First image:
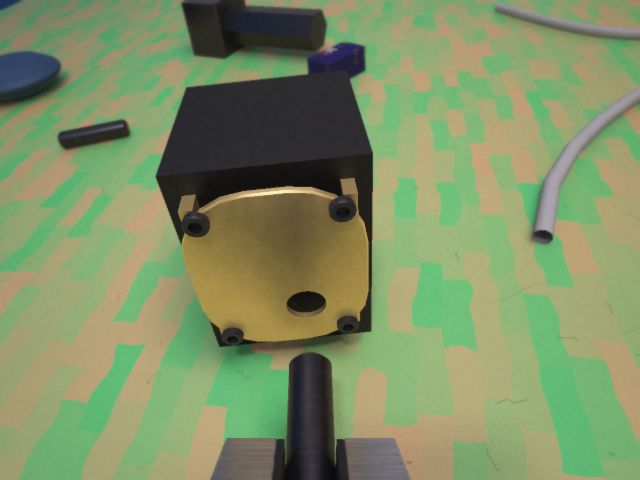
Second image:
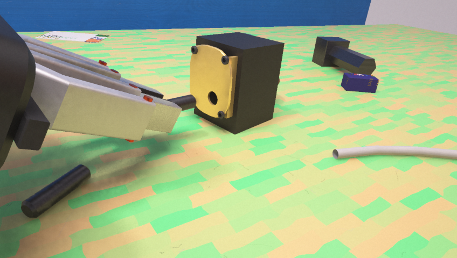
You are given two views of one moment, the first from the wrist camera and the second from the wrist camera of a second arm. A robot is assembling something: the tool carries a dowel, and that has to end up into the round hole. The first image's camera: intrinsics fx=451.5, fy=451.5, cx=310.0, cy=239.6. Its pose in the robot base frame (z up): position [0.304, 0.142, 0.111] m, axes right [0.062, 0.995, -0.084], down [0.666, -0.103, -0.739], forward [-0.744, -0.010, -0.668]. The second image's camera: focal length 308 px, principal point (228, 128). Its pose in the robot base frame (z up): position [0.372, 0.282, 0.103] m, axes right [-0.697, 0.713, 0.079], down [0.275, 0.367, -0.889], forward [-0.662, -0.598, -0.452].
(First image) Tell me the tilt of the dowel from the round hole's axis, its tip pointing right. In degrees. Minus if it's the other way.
4
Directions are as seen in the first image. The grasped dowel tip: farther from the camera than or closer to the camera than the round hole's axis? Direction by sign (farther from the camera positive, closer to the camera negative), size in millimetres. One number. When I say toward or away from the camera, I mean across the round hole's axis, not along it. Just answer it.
-2.1
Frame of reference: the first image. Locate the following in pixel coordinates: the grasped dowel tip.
(310, 360)
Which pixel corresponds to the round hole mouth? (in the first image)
(306, 304)
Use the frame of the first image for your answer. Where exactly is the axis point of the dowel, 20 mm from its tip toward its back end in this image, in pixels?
(310, 455)
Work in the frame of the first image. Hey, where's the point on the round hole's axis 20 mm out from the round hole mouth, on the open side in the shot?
(311, 376)
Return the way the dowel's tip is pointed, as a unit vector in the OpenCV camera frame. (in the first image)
[0.00, -0.67, 0.75]
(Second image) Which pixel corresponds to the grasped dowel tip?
(193, 100)
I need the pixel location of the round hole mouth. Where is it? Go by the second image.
(212, 98)
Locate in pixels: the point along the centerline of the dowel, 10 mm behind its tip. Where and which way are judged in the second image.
(180, 103)
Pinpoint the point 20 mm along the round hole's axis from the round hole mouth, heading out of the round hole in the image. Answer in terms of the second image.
(190, 104)
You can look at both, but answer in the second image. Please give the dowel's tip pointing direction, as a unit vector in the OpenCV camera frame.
[0.74, -0.25, 0.63]
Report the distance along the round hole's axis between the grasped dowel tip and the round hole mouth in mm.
17.5 mm
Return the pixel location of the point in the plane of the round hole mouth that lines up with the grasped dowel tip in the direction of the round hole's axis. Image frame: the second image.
(212, 95)
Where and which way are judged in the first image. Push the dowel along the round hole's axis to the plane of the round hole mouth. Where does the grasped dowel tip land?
(306, 299)
